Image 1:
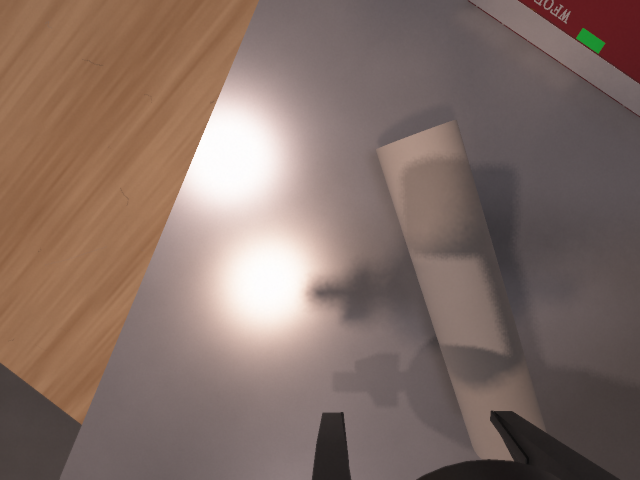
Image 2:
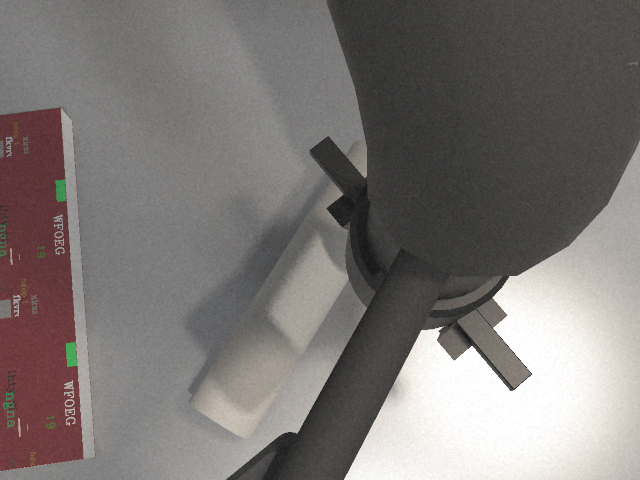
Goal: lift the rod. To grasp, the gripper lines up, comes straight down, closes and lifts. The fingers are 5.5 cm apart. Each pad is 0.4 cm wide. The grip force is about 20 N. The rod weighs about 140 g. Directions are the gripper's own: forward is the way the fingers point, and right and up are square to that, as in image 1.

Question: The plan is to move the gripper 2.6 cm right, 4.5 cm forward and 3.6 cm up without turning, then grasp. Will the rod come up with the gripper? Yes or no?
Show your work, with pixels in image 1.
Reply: Open fingertips: [392, 288] and [507, 287]
Their height above the table: 1.4 cm
Way in: clear.
The fingers overlap it by 2.2 cm from their tips.
Width at the pads: 3.9 cm
Once gripped, the pads press on it about 20° from head-on.
Weight: about 140 g
Center of mass: [464, 298], 0.4 cm horizontally from the middle of where it's gripped
The pads can hold that.
Answer: Yes

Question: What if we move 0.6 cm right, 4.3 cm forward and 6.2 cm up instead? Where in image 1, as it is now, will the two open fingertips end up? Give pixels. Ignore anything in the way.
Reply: [351, 235] and [470, 235]

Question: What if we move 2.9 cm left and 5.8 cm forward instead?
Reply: [281, 347] and [385, 347]

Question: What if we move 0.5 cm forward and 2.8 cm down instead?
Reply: [342, 472] and [479, 471]

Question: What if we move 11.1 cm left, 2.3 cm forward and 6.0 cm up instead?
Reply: [69, 247] and [203, 247]

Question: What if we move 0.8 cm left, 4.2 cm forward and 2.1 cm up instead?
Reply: [321, 321] and [436, 320]
